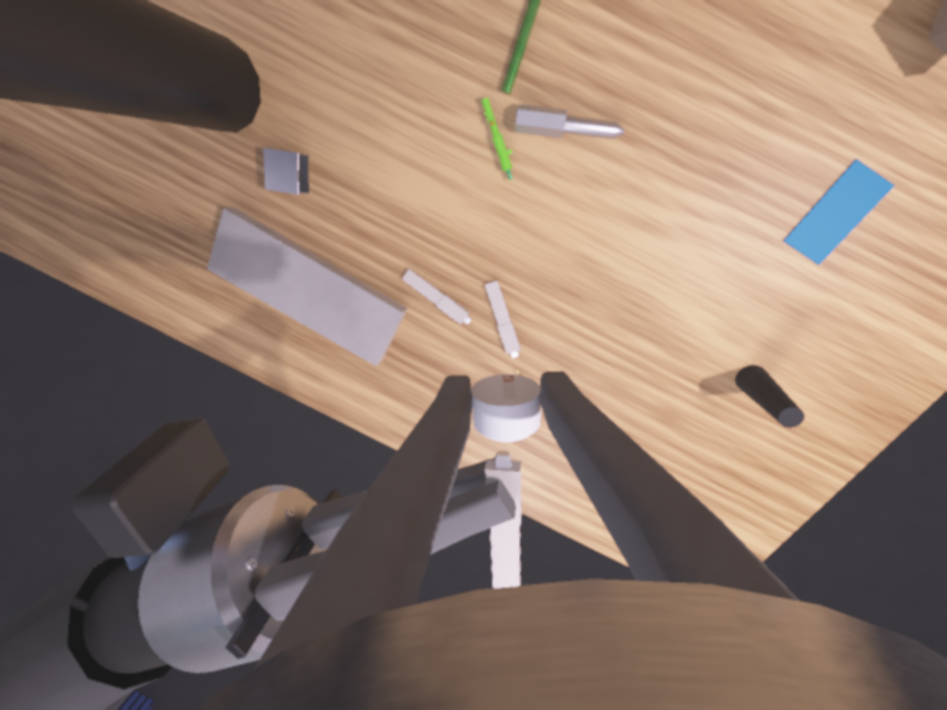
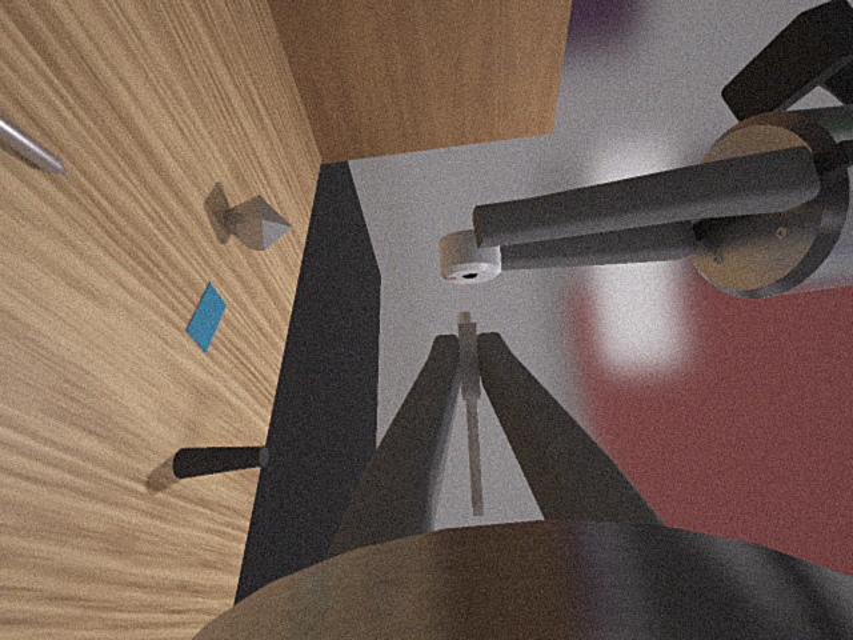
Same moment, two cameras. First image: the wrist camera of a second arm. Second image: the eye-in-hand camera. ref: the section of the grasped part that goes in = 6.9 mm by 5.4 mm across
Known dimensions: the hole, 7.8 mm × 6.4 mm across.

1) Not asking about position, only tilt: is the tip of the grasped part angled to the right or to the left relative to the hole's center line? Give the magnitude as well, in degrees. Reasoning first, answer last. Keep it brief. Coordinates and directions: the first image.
Tip at (502, 453)
50 mm back along its center line: (505, 545)
If it were straight, that would be at (505, 545)
The difference has a component of 0.2 px to the left
At about 2.21 px/mm, that's 0.2 / 2.21 = 0.1 mm
Its tail end leans asin(0.1 / 50) = 0° that way
=> 0 degrees
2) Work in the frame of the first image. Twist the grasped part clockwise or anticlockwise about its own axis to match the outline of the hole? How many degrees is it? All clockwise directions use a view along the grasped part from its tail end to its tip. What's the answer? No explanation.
Clockwise, 8 degrees
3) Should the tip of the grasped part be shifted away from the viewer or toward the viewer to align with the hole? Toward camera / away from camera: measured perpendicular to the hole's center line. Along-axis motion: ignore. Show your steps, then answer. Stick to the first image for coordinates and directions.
The first image: tip at (502, 453), hole at (501, 425)
The second image: tip at (465, 312), hole at (471, 276)
Let g be the gap along the axis, d the offset away from the first image's camera, and s the offset to the right in the first image
s ≈ 0.2 mm
In the first image it looks 11.3 mm out along the axis: 0.85 g - 0.53 d = 11.3
In the second image it looks -3.2 mm across the axis (right is positive): -0.98 d - 0.18 s = -3.2
Solving: g = 15.3 mm, d = 3.2 mm
=> Toward
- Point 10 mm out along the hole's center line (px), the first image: (502, 447)
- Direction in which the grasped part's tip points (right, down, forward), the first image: [-0.05, -0.91, -0.41]
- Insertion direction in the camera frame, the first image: [-0.05, -0.91, -0.41]
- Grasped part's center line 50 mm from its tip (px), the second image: (473, 437)
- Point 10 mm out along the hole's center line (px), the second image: (472, 299)
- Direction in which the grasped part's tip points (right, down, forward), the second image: [-0.05, -0.99, 0.15]
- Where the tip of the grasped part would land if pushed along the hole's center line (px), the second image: (463, 276)
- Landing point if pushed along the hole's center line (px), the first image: (502, 421)
